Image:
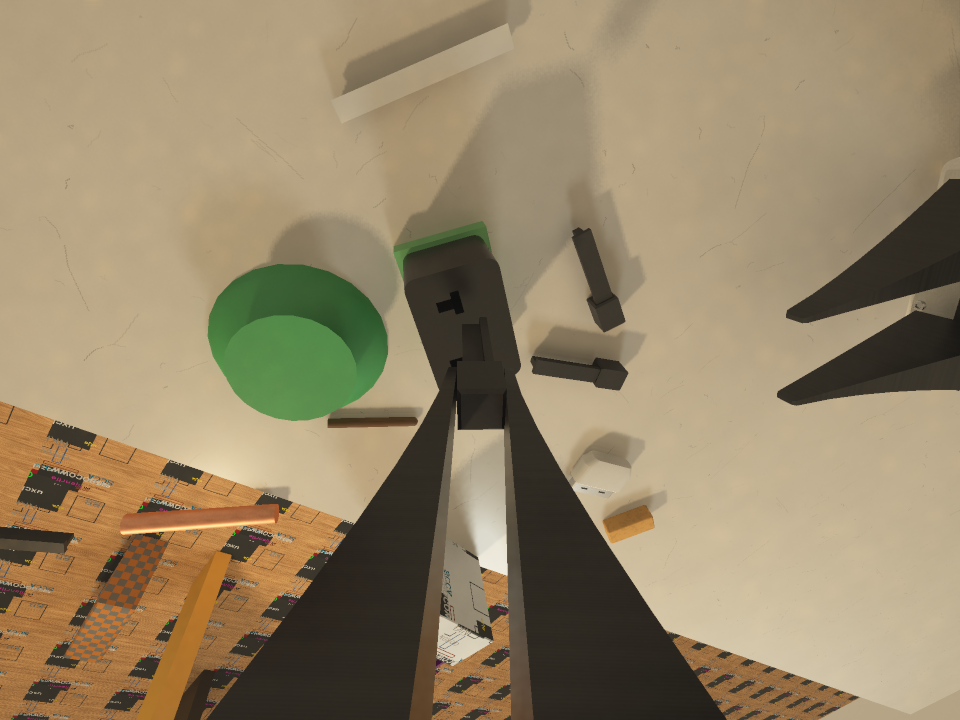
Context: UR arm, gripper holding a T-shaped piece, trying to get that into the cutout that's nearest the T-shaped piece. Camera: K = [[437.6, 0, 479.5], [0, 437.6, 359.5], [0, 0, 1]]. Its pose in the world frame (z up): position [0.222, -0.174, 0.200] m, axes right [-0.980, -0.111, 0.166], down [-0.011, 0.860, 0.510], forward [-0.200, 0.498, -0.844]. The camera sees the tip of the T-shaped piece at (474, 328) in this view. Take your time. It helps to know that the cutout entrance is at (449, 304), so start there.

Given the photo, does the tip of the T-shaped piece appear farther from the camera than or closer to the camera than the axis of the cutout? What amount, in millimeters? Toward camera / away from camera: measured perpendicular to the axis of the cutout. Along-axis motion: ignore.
Farther, 4 mm
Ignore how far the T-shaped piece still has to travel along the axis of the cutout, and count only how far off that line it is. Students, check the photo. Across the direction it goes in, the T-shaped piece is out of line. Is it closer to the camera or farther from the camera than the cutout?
Farther
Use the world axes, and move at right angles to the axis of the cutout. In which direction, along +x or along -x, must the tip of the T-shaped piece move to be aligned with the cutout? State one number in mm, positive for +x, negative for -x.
7
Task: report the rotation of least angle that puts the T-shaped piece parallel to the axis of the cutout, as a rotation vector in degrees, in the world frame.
[-4, -7, 0]
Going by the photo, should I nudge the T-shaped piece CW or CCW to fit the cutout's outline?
Nudge it 15° CCW.
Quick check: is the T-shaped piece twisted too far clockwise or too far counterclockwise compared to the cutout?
clockwise
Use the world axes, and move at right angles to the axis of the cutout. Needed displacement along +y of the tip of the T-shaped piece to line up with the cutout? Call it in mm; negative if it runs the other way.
-1
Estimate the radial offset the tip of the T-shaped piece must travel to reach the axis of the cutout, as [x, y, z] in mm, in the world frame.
[7.2, -1.2, 0.0]
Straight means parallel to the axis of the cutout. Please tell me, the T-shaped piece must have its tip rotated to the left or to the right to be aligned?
To the left.
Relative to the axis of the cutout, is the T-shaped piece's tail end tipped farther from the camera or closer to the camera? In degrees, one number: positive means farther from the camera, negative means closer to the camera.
-6
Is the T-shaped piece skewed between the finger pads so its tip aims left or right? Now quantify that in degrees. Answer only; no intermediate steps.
Left, 4°
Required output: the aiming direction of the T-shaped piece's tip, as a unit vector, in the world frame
[-0.13, 0.07, -0.99]
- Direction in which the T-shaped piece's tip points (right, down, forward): [-0.05, -0.45, 0.89]
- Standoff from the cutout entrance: 18 mm
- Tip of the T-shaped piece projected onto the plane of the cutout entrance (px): (467, 308)
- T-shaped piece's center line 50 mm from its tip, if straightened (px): (503, 413)
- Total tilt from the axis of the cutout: 8°
